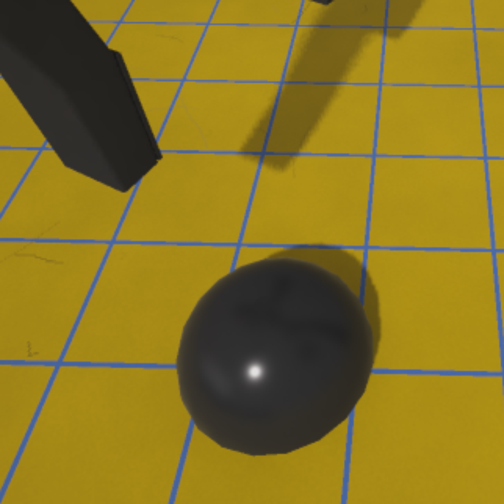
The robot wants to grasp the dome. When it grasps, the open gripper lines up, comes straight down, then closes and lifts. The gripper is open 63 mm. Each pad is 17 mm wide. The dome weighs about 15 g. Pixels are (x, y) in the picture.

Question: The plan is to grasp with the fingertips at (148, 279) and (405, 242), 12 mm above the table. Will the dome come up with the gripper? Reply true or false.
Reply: false
